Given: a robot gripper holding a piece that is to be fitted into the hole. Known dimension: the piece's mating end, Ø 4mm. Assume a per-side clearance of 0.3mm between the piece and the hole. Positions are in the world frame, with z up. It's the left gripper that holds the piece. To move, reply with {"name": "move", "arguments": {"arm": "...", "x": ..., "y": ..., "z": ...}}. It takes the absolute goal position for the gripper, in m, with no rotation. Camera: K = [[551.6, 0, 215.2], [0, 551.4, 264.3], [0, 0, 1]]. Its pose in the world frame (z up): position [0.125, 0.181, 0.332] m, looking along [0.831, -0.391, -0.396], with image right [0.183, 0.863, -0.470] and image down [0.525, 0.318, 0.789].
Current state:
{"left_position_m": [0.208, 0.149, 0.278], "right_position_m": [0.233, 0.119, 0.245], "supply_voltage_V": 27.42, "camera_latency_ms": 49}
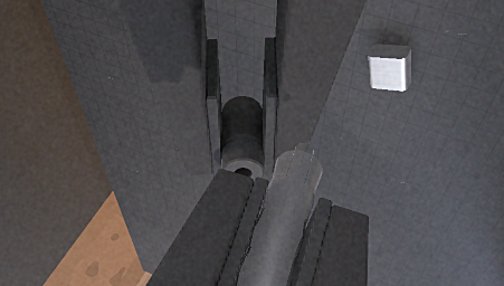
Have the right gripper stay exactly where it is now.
{"name": "move", "arguments": {"arm": "right", "x": 0.233, "y": 0.119, "z": 0.245}}

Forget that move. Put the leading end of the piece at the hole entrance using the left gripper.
{"name": "move", "arguments": {"arm": "left", "x": 0.225, "y": 0.130, "z": 0.275}}

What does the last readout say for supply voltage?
27.42 V
